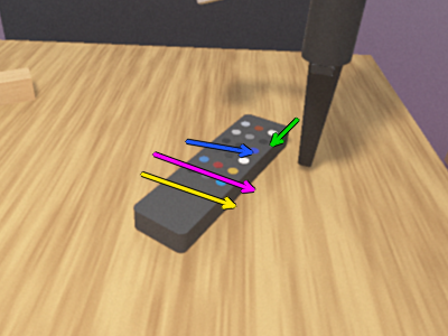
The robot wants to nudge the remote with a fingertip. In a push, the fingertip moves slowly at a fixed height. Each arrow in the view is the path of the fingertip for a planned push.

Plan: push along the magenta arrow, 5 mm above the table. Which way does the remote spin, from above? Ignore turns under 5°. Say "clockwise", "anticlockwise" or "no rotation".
anticlockwise
